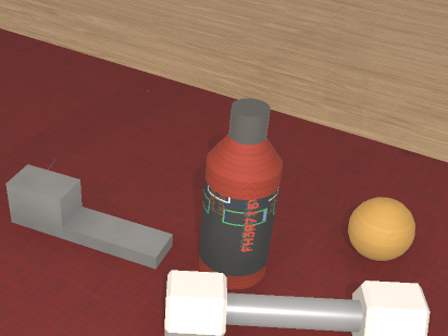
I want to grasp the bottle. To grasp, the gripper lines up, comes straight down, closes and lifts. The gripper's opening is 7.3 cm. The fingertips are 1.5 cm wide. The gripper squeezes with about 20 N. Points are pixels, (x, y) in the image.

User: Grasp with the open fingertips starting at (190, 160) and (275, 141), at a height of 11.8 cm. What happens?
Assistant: It's held firmly, and lifts cleanly.
